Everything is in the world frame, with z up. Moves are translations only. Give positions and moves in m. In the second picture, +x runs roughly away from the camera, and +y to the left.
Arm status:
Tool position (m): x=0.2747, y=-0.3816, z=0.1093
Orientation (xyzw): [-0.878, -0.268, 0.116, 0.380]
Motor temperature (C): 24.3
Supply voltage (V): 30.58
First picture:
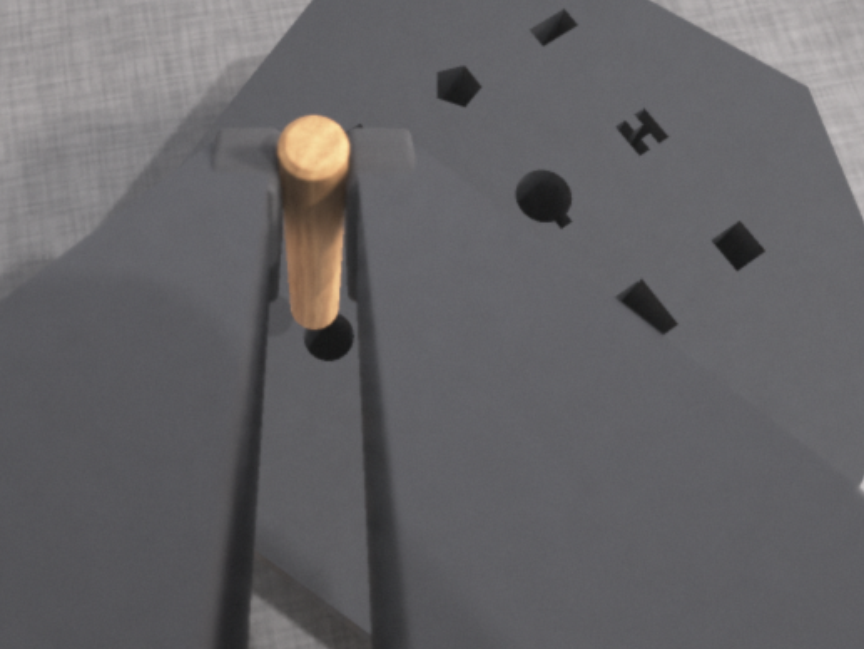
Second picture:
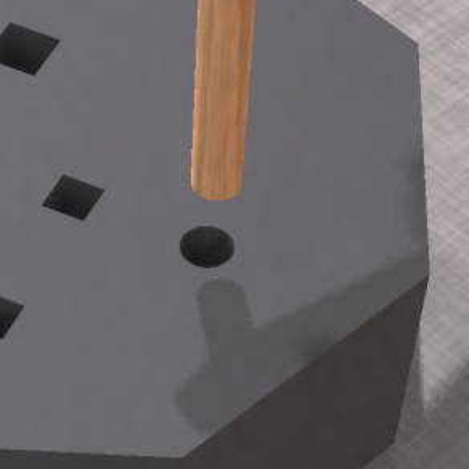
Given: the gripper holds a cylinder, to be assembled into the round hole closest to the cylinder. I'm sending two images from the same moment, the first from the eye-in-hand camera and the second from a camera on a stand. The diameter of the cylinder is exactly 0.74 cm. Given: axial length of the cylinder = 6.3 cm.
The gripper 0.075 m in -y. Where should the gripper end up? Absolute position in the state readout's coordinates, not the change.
x=0.2747, y=-0.4566, z=0.1093

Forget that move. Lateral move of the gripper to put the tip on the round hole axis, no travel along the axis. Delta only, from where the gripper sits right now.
x=0.0023, y=0.0008, z=0.0000
